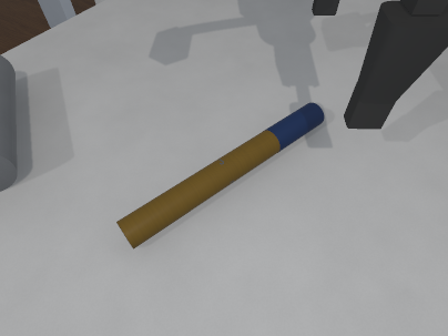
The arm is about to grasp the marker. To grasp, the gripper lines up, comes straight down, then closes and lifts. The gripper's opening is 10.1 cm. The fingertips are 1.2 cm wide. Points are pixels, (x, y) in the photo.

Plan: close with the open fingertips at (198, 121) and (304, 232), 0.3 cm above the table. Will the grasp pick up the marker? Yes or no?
Yes
